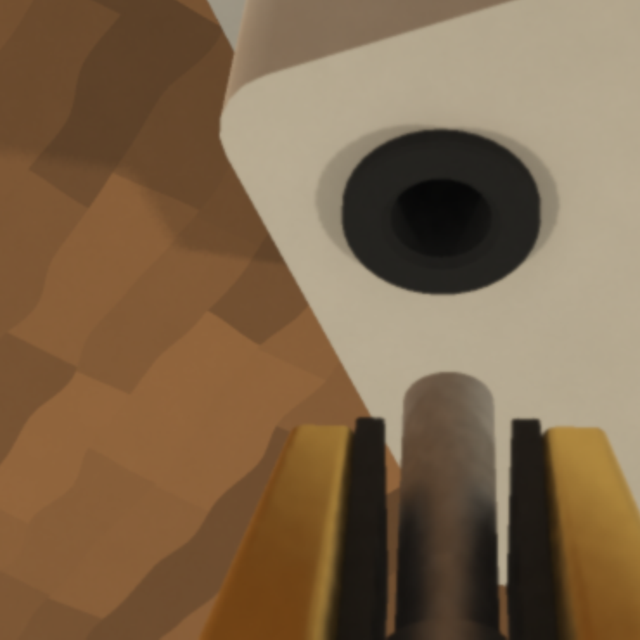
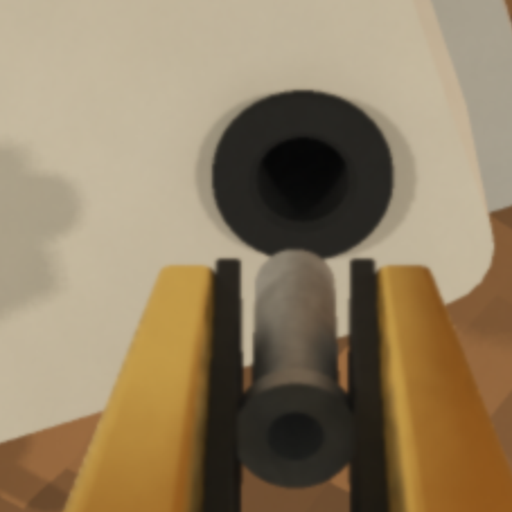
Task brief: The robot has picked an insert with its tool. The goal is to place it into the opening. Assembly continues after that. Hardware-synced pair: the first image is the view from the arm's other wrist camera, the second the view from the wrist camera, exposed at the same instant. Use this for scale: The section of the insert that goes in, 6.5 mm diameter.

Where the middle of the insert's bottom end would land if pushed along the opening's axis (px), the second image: (295, 183)
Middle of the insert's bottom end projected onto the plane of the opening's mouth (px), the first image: (449, 224)
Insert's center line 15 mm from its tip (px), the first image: (447, 577)
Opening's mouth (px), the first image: (441, 224)
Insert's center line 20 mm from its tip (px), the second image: (295, 413)
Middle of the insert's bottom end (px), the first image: (448, 404)
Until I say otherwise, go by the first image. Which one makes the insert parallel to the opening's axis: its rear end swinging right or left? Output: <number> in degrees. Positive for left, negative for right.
0
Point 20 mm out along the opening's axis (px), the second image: (303, 285)
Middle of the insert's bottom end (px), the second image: (295, 285)
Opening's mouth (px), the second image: (302, 183)
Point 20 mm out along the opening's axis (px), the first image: (439, 403)
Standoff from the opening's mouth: 20.0 mm
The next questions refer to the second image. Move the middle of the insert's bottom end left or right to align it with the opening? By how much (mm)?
Right, 0.7 mm
